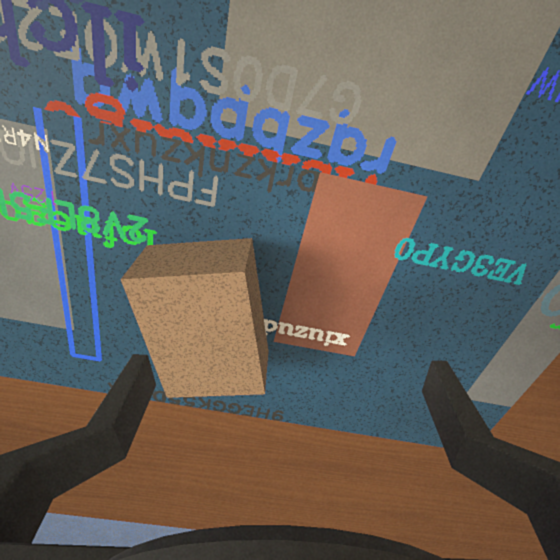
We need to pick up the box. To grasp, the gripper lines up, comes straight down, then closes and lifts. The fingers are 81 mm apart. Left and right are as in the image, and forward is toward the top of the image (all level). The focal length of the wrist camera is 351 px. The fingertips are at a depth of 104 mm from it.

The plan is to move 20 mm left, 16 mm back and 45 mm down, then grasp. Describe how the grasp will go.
It's held firmly, and lifts cleanly.
